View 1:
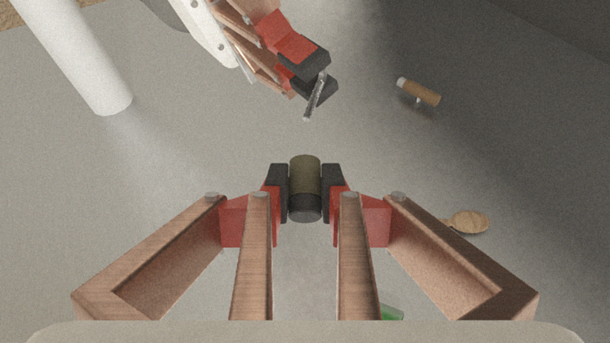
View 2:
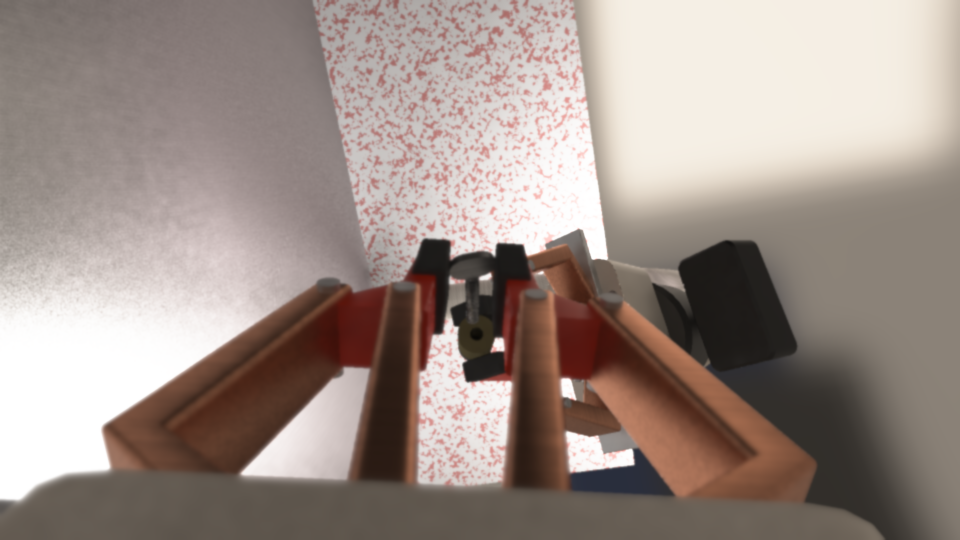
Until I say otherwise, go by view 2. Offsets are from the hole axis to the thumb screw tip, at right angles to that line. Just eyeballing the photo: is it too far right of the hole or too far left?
It's too far left.
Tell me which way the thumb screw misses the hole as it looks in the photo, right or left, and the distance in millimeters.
Left, 1.8 millimeters
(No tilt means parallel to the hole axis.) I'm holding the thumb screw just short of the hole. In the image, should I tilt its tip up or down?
Up
